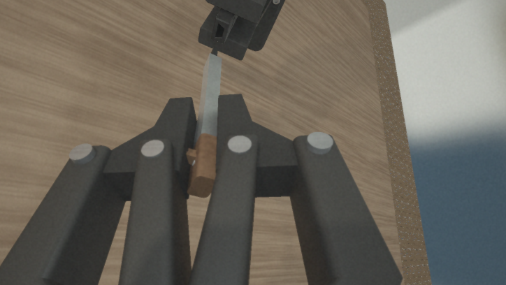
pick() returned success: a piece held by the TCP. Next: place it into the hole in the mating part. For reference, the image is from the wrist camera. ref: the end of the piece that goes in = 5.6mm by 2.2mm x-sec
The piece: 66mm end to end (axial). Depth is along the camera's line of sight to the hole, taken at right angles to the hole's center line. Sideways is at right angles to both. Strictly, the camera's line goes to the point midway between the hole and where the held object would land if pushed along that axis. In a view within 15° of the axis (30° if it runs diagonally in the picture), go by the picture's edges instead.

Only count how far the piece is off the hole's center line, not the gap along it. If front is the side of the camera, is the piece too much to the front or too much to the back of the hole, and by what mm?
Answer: Too much to the back, 2.6 mm.
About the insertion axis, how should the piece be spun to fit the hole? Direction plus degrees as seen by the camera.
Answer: CCW 8°
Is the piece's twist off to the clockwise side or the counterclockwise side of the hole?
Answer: clockwise
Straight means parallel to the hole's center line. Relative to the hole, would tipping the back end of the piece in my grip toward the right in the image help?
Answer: No
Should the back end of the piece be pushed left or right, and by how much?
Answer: Left, 9°
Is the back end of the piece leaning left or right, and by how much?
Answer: Right, 9°
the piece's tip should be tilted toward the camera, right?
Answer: yes
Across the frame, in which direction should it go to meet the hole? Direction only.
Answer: left
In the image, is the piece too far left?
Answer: No
